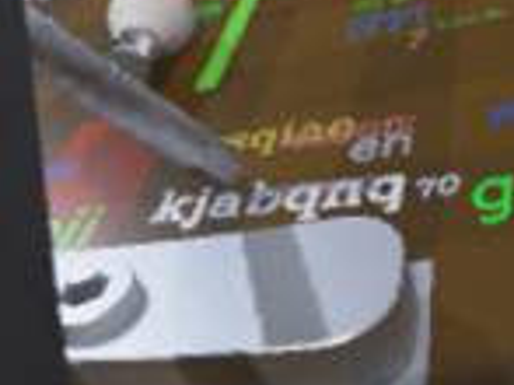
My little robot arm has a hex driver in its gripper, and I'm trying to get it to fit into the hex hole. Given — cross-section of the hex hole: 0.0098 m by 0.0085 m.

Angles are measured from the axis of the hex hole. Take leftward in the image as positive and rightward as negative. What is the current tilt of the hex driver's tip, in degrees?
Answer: -28.0°
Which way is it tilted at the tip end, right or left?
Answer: right
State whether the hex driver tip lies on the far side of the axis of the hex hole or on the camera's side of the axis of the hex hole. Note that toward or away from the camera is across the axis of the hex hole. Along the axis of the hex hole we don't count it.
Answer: Far side
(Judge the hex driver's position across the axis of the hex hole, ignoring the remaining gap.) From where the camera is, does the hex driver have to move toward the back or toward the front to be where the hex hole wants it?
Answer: front
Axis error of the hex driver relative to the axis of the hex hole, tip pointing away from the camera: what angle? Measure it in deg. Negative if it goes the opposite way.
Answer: 11.4
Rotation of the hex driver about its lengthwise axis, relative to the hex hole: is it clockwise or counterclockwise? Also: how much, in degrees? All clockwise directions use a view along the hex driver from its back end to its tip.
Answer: Unclear from this view: probably between 9.0° clockwise and 22.0° counterclockwise. A closer look or another angle would help.
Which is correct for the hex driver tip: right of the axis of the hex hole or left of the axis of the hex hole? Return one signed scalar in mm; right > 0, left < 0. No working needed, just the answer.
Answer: 34.3
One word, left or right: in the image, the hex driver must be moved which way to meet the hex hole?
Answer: left
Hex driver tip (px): [226, 169]
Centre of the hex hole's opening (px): [84, 288]
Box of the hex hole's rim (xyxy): [61, 272, 107, 305]
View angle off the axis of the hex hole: 56.6°
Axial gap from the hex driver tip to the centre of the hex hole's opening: 3.3 mm
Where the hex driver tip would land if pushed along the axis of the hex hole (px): [232, 182]
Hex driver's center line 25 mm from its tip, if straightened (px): [184, 62]
